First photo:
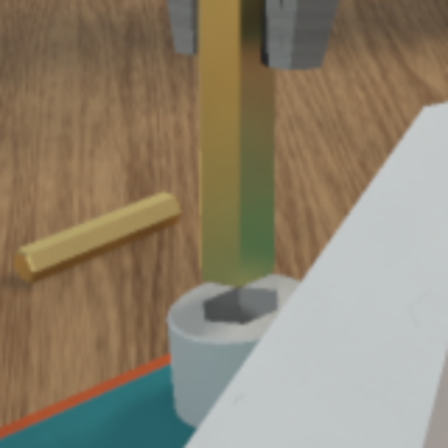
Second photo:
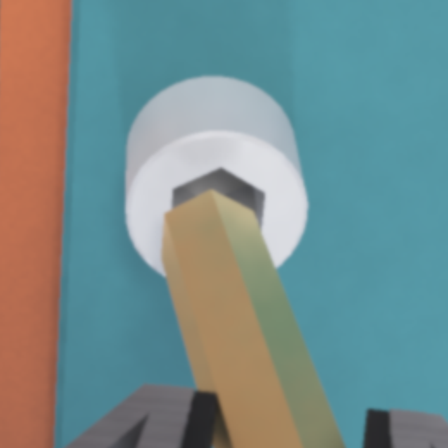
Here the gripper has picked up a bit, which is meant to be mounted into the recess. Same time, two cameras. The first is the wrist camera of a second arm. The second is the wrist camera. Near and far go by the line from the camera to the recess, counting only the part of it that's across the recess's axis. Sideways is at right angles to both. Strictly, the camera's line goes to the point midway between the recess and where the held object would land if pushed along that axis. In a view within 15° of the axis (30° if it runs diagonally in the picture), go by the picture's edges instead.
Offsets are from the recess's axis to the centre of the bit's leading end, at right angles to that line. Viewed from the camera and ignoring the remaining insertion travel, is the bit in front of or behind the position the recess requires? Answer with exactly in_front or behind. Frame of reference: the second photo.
in_front
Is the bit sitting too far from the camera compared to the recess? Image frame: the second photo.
No
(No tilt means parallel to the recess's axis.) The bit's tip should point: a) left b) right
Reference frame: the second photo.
b
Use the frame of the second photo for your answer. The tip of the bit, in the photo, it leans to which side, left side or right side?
left
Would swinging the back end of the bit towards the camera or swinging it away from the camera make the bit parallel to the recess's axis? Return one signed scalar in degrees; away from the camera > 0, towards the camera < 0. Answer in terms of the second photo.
-2
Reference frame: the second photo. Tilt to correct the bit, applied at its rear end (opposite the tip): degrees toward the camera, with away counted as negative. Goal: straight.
2°
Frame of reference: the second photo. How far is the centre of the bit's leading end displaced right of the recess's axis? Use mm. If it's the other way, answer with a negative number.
-1.1
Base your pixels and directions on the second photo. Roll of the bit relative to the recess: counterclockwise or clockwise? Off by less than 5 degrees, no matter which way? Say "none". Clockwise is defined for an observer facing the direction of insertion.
none
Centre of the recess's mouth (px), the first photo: (241, 305)
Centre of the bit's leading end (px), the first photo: (236, 269)
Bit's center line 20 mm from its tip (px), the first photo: (236, 121)
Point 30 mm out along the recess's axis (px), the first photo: (223, 69)
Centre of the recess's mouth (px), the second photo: (217, 214)
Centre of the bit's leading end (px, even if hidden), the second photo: (205, 231)
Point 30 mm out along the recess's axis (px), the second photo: (236, 412)
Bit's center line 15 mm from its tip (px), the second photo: (237, 326)
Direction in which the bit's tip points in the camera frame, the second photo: [-0.20, -0.46, 0.87]
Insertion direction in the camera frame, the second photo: [-0.07, -0.45, 0.89]
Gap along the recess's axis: 4.1 mm
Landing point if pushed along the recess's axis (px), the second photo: (204, 208)
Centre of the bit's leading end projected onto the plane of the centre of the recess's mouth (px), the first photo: (239, 300)
